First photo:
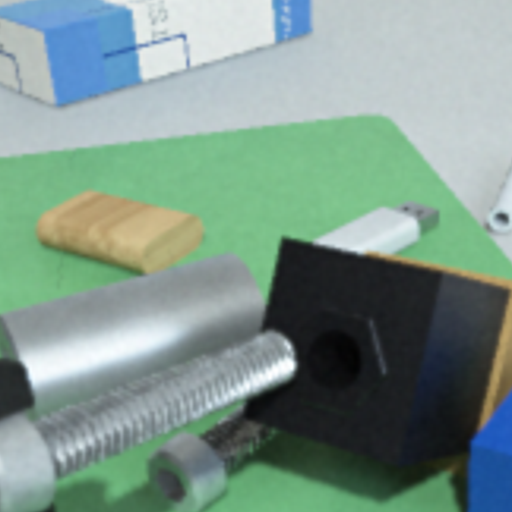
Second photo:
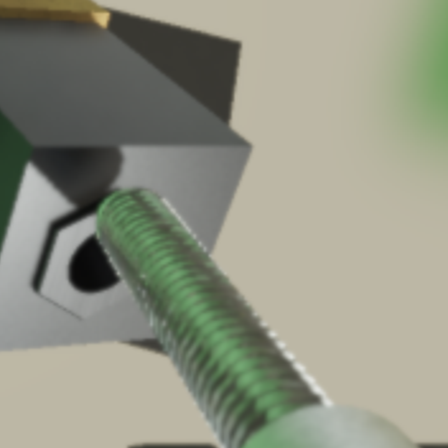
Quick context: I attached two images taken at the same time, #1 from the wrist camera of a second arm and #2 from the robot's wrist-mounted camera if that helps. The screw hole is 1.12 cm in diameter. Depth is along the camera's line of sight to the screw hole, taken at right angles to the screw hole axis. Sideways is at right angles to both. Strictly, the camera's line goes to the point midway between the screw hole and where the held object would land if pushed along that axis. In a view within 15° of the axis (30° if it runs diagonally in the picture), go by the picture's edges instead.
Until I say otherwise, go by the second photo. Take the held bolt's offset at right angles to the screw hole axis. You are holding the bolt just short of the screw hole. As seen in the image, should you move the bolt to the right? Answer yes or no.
No
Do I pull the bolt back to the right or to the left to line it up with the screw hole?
left
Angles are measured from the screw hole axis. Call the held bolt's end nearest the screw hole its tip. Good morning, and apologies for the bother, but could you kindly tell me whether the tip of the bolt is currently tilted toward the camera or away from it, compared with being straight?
Away
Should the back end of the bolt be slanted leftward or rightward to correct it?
It should be slanted rightward.
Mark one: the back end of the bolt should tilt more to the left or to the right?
right
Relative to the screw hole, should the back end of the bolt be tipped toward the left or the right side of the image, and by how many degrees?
Toward the right side, 5 degrees
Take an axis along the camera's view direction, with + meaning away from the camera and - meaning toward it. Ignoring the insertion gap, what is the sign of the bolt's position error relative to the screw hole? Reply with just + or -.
-
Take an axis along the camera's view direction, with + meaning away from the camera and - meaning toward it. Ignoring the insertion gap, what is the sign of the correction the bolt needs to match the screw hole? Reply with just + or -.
+
